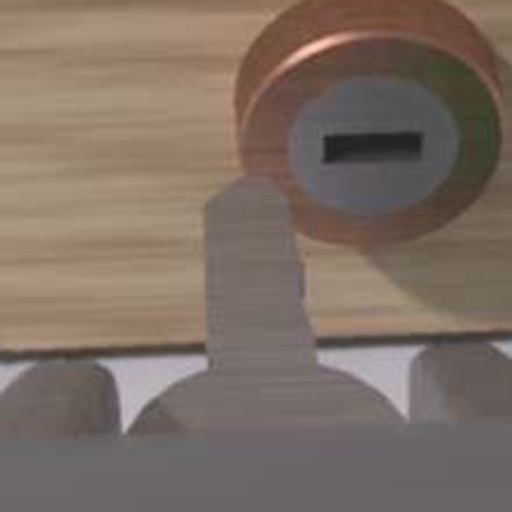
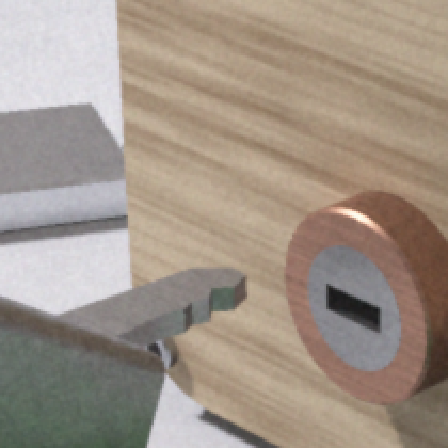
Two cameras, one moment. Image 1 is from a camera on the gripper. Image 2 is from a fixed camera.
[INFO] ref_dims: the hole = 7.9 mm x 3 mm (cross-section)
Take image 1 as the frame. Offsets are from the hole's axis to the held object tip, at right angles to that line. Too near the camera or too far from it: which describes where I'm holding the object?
Too near the camera.

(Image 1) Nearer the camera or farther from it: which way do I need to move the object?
Farther from it.

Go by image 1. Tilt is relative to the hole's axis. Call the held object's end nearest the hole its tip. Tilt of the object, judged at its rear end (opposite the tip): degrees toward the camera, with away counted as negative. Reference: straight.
2°

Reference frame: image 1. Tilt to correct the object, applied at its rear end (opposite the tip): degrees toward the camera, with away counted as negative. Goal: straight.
-2°

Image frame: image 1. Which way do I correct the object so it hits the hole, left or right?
right
